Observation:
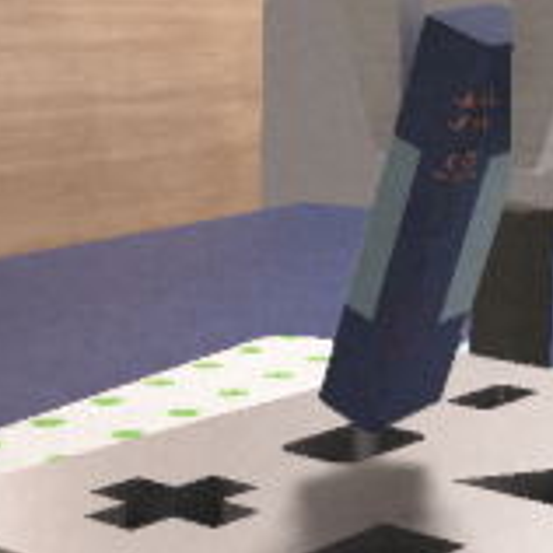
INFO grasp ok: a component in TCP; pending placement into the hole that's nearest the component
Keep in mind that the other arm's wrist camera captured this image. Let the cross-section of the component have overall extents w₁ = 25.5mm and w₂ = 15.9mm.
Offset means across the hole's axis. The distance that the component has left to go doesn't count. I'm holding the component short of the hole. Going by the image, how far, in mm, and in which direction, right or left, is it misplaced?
5.2 mm, right
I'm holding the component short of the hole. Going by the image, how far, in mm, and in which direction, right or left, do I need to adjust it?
5.2 mm, left
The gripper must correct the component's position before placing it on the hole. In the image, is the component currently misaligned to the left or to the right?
To the right
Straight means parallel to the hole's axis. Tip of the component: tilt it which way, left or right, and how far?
13.0° to the right
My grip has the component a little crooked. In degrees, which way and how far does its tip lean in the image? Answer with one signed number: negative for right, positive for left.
13.0°
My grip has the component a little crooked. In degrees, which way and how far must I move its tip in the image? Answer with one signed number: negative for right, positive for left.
-13.0°
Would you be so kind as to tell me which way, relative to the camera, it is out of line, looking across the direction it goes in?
Toward the camera
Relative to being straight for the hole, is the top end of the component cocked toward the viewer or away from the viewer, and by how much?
Toward the viewer, 17.7°
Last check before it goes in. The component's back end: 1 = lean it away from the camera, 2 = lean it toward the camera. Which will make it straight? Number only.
1
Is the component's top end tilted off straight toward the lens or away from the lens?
Toward the lens, 17.7 degrees.
